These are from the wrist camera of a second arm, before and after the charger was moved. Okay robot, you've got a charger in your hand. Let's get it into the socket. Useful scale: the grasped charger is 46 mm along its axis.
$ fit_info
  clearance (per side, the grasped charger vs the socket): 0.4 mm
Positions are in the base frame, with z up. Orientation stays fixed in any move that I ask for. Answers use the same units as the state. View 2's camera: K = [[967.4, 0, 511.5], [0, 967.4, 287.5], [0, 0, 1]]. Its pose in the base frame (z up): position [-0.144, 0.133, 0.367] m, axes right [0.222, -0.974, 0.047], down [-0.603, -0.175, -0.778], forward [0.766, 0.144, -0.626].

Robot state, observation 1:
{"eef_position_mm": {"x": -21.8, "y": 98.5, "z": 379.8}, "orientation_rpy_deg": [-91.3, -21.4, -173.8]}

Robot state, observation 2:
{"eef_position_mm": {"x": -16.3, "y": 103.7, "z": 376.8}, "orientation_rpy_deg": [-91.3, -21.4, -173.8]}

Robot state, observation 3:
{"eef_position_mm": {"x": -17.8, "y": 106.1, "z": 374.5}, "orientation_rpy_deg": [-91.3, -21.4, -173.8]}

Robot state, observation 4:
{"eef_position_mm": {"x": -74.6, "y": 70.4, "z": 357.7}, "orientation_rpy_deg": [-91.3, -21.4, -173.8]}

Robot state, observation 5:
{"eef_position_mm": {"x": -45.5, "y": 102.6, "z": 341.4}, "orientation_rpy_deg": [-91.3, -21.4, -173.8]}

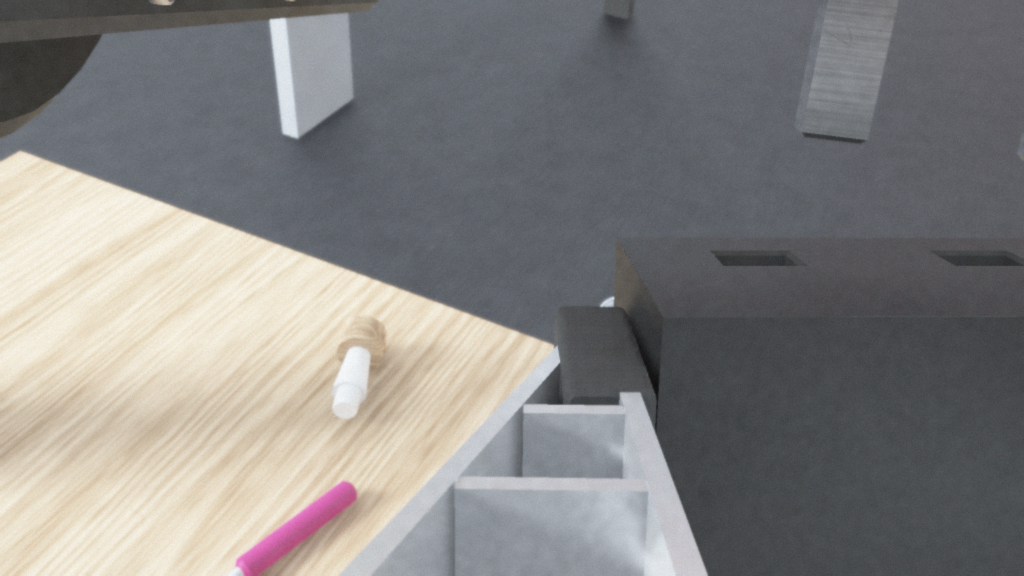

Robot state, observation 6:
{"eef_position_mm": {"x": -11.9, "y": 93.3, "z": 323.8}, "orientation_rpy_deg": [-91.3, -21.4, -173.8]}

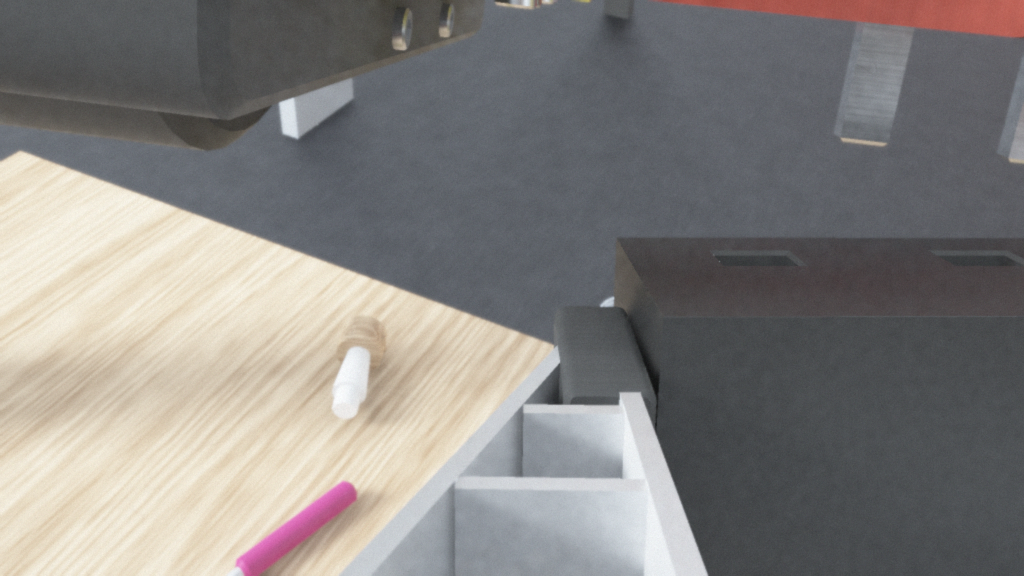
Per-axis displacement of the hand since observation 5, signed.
{"x": 33.6, "y": -9.3, "z": -17.6}

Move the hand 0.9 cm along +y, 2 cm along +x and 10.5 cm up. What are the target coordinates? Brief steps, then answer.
Now at {"x": -11.9, "y": 93.3, "z": 323.8}
Move by {"x": 20.0, "y": 9.0, "z": 105.0}
x: -11.9 + 20.0 = 8.1
y: 93.3 + 9.0 = 102.3
z: 323.8 + 105.0 = 428.8
So: {"x": 8.1, "y": 102.3, "z": 428.8}

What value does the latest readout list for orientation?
[-91.3, -21.4, -173.8]
